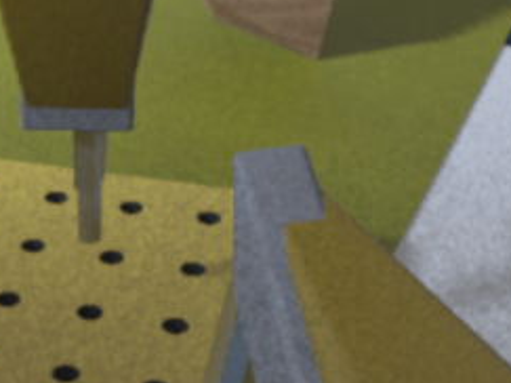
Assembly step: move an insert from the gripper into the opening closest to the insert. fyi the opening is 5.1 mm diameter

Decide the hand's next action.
It's lined up and straight, so guide it straight in.
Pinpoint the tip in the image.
(89, 237)
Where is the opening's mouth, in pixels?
(89, 312)
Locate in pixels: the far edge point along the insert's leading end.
(89, 230)
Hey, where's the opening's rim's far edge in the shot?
(89, 304)
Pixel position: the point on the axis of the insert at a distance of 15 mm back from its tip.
(90, 170)
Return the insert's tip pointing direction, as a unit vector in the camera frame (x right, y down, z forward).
[0.06, 0.85, 0.53]
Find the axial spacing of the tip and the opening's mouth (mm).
17.7
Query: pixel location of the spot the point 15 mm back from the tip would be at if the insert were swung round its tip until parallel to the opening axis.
(90, 170)
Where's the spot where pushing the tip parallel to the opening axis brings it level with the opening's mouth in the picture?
(89, 312)
